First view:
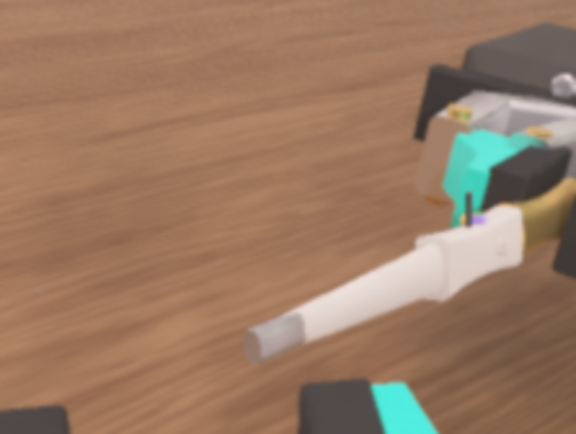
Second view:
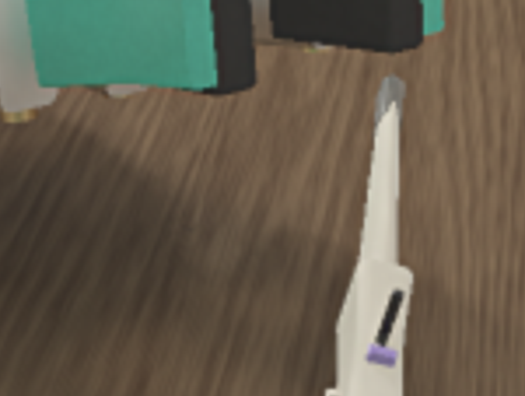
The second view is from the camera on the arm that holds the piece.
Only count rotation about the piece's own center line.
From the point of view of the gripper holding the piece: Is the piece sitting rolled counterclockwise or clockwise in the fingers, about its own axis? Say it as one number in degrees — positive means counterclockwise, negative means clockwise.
-18
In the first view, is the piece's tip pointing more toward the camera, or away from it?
toward
